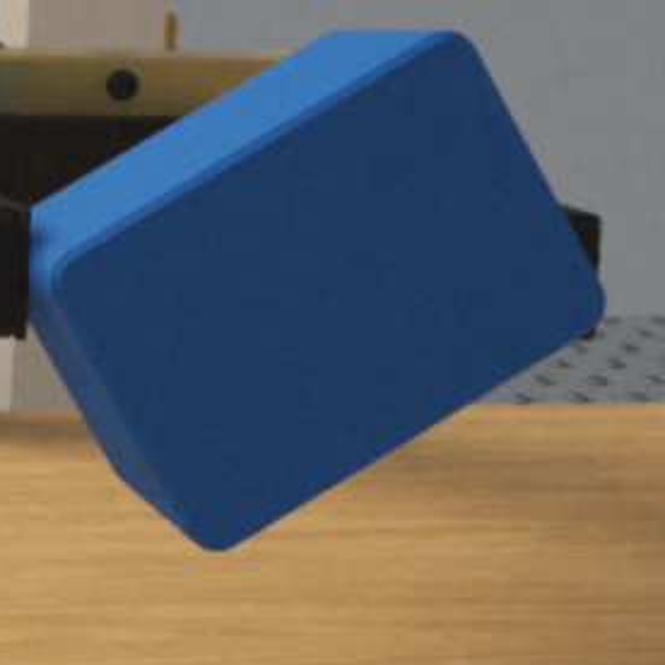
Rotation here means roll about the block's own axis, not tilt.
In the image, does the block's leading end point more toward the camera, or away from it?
Toward
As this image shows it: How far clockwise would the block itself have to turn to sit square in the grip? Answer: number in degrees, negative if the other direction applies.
31.2
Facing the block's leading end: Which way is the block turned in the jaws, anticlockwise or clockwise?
Anticlockwise
